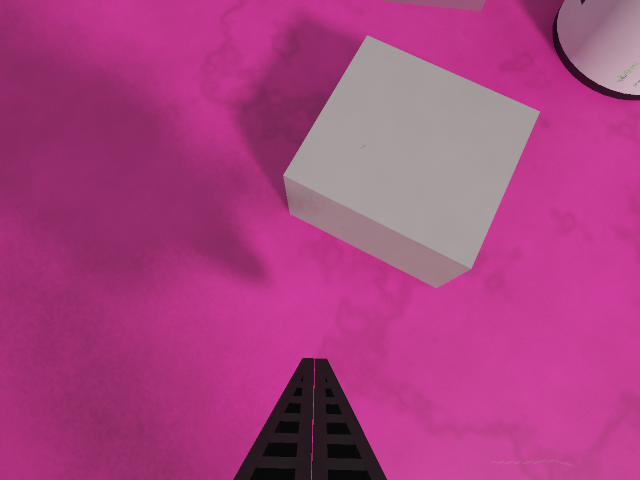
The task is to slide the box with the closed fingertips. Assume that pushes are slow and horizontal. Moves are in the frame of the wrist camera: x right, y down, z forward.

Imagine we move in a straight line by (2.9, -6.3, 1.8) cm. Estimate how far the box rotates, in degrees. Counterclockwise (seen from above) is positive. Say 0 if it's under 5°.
0

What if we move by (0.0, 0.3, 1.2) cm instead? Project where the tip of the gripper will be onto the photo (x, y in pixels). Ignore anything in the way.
(314, 366)

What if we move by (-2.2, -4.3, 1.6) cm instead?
(257, 244)
